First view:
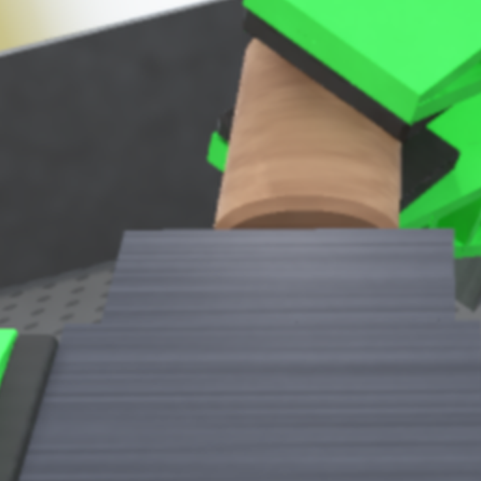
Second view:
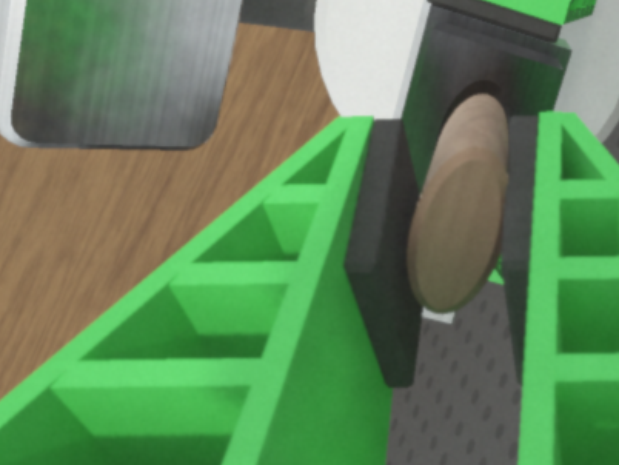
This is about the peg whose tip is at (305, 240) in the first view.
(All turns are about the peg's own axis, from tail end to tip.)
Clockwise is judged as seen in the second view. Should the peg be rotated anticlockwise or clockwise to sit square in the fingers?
Anticlockwise

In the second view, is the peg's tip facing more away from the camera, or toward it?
Away
